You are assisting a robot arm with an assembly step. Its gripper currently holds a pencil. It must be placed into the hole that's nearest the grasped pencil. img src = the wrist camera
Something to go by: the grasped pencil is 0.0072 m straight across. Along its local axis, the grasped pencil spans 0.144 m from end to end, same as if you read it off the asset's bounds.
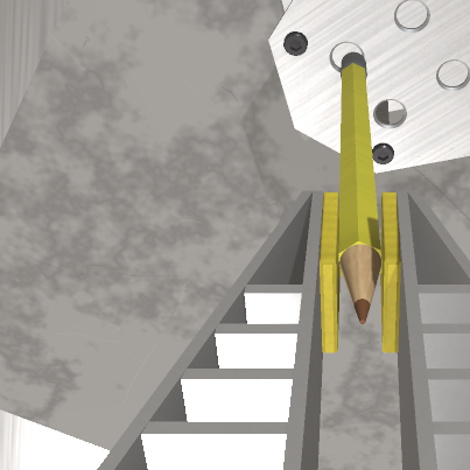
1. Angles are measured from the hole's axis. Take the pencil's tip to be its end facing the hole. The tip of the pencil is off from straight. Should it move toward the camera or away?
toward

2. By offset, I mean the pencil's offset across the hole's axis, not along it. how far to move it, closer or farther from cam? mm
closer, 1 mm

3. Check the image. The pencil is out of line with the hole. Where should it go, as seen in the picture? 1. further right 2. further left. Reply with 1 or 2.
2

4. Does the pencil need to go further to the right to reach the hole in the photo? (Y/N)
N

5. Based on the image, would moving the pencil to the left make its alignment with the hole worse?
No
